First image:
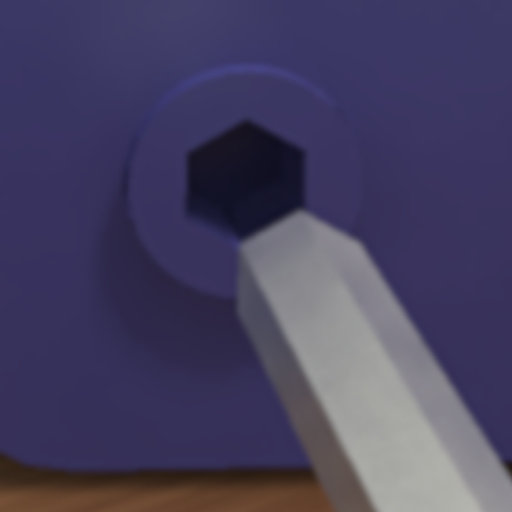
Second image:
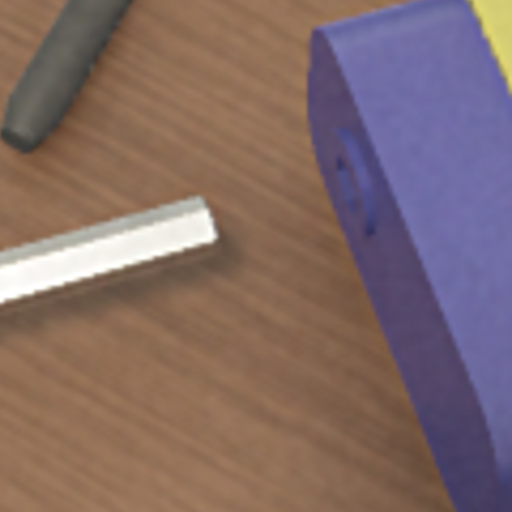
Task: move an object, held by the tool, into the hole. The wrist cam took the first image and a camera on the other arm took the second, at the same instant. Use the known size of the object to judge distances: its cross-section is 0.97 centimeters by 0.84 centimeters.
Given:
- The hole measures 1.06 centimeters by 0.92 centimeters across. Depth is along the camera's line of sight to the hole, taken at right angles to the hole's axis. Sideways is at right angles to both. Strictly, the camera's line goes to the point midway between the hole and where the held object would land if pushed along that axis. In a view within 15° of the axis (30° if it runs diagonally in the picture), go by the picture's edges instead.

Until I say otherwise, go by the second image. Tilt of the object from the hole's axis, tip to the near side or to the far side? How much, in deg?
0 degrees
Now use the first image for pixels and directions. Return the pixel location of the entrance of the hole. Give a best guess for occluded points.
(245, 185)
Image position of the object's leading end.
(297, 275)
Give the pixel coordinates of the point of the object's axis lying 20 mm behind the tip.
(348, 366)
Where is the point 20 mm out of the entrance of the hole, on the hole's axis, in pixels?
(289, 261)
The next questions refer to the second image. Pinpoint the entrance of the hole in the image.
(346, 185)
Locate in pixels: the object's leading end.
(211, 224)
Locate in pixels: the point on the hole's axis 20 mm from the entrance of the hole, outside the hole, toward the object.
(230, 218)
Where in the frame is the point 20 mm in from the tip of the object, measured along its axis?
(93, 257)
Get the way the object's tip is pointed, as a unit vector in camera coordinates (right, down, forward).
[0.94, -0.29, 0.15]
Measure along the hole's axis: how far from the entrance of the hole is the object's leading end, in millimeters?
23.2 mm
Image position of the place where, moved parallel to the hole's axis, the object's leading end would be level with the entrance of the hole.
(346, 185)
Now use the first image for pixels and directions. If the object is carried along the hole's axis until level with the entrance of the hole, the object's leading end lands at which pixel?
(245, 185)
